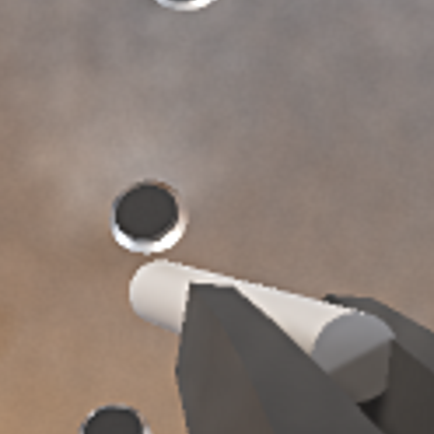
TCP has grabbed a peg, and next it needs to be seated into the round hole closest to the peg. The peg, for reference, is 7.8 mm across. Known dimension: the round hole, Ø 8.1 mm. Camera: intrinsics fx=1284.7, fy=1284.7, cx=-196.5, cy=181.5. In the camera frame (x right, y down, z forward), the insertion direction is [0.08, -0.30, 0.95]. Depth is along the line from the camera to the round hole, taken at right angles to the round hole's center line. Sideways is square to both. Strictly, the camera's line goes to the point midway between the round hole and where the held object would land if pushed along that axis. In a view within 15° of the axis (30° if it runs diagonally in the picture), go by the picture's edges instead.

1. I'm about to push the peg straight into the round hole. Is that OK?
Not yet. Swing the peg's rear end 15.4° to the left and 9.6° away from the viewer, pivoting on its tip. Shift the peg 2.9 mm to the right and 5.0 mm toward the viewer. Then slide it straight in.

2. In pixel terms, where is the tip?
(160, 292)

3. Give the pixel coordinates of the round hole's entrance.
(148, 217)

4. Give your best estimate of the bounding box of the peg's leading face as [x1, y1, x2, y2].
[129, 260, 191, 324]

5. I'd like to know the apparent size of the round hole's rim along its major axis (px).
64 px

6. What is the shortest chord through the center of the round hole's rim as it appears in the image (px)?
58 px

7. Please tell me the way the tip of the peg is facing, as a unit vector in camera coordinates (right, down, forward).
[-0.08, -0.03, 1.00]

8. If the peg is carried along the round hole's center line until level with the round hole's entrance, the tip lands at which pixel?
(144, 259)
